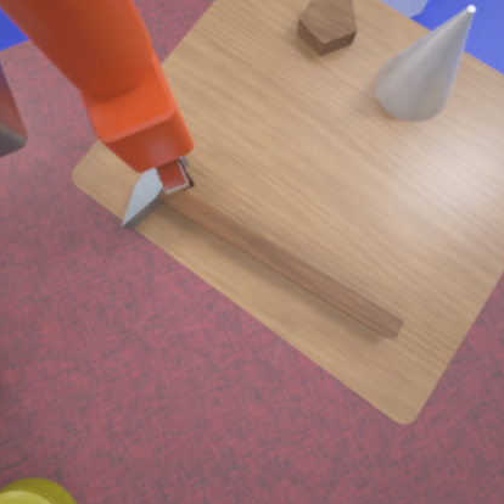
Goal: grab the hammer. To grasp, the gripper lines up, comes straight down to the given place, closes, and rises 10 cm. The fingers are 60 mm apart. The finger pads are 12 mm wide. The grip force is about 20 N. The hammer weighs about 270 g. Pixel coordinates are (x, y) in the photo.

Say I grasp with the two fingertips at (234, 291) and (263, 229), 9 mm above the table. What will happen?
It swings in the fingers, since they grip too far from its center of mass.
